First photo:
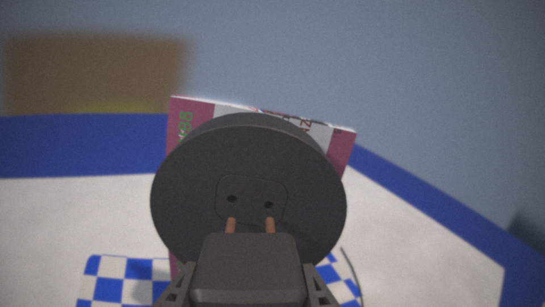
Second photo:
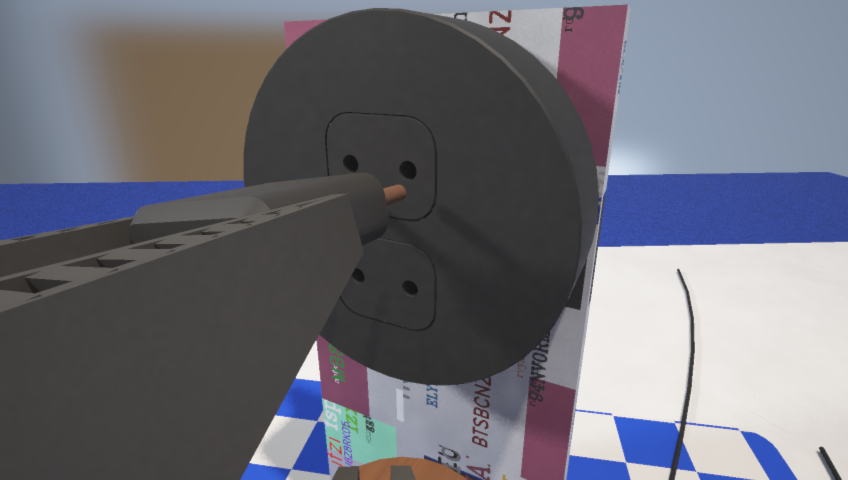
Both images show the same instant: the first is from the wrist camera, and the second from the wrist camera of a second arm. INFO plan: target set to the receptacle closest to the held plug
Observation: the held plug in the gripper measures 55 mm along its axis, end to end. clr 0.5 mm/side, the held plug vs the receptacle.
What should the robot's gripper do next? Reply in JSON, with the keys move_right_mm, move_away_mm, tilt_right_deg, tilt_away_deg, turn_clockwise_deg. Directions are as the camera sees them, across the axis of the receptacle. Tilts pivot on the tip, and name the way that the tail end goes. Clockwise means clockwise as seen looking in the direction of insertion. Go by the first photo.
{"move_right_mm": -0.5, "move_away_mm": -6.4, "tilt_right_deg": 0, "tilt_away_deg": 5, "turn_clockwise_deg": 11}

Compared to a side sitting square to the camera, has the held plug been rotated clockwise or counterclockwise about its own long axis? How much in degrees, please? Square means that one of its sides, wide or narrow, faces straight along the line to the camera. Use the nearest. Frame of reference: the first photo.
3° counterclockwise
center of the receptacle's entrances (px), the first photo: (250, 202)
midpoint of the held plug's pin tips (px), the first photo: (250, 220)
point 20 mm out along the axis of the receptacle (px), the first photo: (249, 227)
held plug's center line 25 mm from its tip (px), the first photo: (249, 252)
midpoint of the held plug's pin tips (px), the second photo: (370, 195)
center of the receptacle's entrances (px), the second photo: (378, 167)
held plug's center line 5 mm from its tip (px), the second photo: (359, 198)
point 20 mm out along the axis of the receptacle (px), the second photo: (333, 183)
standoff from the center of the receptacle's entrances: 6.4 mm
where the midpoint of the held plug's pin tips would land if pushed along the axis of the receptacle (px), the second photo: (382, 189)
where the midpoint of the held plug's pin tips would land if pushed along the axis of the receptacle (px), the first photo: (250, 213)

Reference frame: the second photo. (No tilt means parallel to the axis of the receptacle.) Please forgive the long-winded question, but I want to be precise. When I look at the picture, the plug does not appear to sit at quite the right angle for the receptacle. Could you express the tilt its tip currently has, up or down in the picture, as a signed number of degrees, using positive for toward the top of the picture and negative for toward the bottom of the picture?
-5°

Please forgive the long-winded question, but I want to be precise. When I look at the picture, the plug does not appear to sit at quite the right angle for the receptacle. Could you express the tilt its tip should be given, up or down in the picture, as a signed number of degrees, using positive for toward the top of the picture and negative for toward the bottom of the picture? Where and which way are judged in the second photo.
+5°
